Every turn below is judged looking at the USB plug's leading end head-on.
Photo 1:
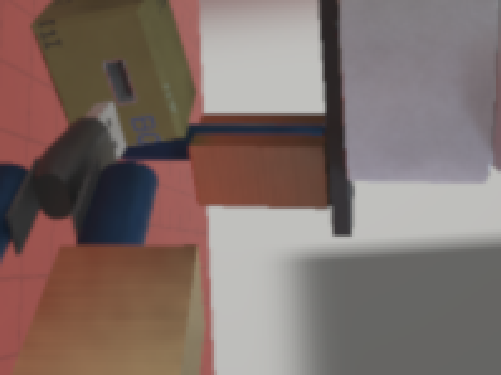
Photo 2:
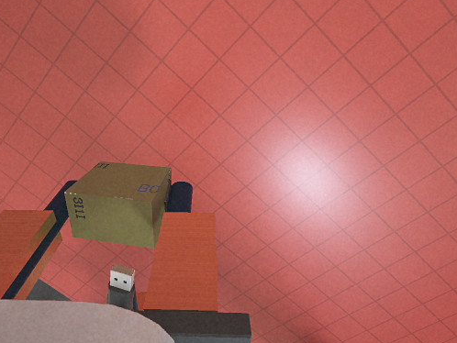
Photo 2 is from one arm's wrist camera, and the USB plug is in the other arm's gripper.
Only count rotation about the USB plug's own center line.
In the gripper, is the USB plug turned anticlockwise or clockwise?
Clockwise
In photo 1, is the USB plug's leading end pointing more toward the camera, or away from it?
Away
